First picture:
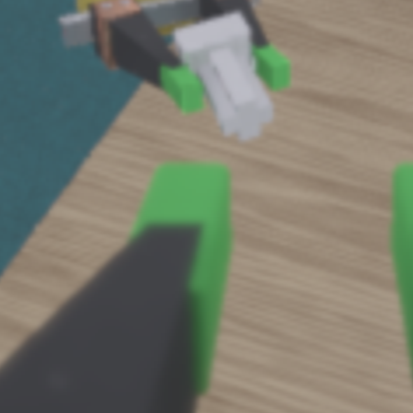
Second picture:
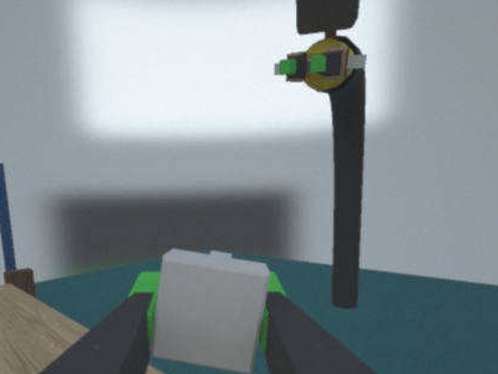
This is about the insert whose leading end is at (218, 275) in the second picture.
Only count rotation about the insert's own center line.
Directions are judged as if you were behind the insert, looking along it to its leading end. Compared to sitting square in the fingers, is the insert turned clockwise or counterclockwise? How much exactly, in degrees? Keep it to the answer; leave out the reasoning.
9° clockwise

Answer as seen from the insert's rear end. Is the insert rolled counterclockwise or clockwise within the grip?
clockwise

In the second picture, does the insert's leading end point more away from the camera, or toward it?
away
